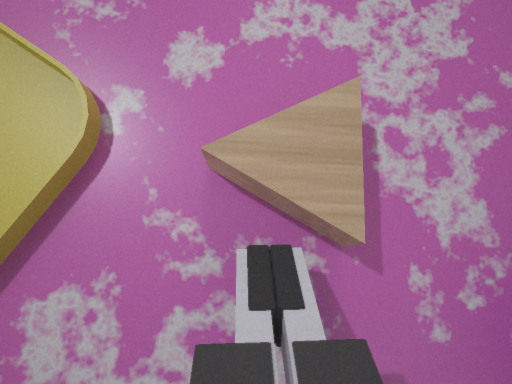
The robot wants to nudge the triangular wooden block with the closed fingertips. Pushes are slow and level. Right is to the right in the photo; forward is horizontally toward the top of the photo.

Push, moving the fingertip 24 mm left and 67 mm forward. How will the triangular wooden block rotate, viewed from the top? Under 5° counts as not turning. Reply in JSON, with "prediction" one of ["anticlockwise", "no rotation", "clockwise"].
{"prediction": "clockwise"}

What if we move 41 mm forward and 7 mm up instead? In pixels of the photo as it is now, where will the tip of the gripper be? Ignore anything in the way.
(269, 163)
